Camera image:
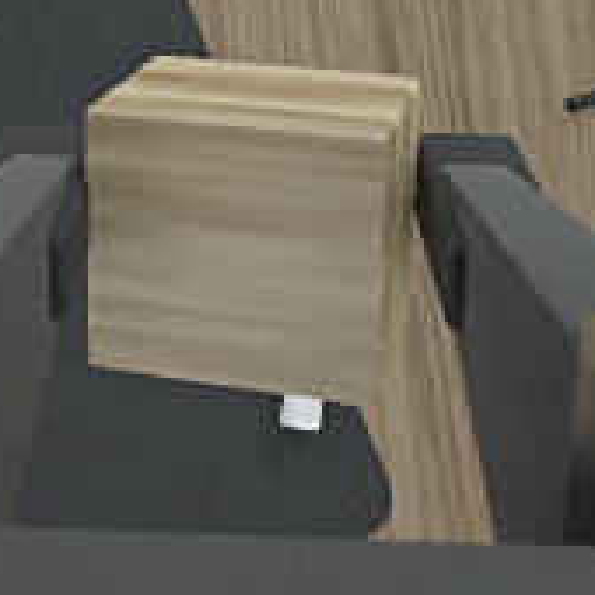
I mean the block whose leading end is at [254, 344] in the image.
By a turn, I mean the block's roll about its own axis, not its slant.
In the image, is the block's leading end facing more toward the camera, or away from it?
Away
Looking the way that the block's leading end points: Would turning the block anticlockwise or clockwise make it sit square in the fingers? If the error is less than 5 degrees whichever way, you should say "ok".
Anticlockwise
